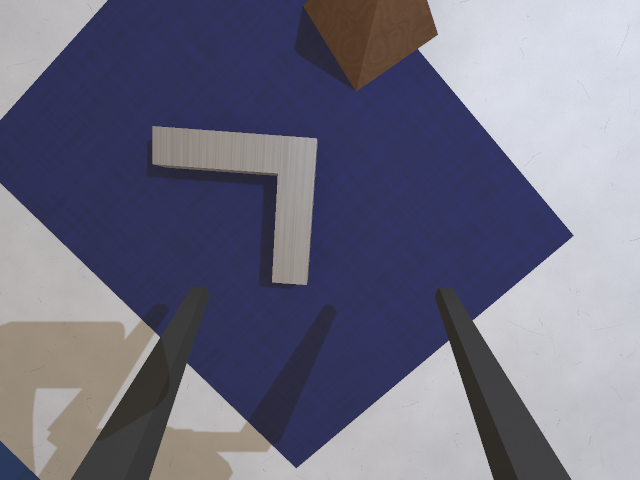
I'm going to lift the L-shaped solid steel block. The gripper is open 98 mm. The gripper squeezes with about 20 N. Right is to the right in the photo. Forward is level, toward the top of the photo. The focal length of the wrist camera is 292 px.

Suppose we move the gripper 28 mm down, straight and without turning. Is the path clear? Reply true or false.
true
